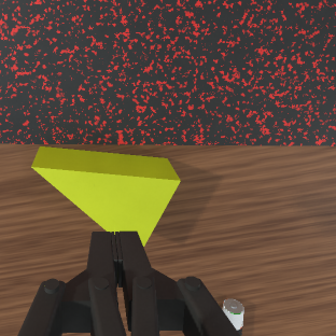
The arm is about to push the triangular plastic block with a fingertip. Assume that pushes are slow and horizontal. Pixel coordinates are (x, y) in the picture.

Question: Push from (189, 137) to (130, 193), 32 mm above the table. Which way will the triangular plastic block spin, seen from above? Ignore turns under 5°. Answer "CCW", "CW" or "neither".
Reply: CW
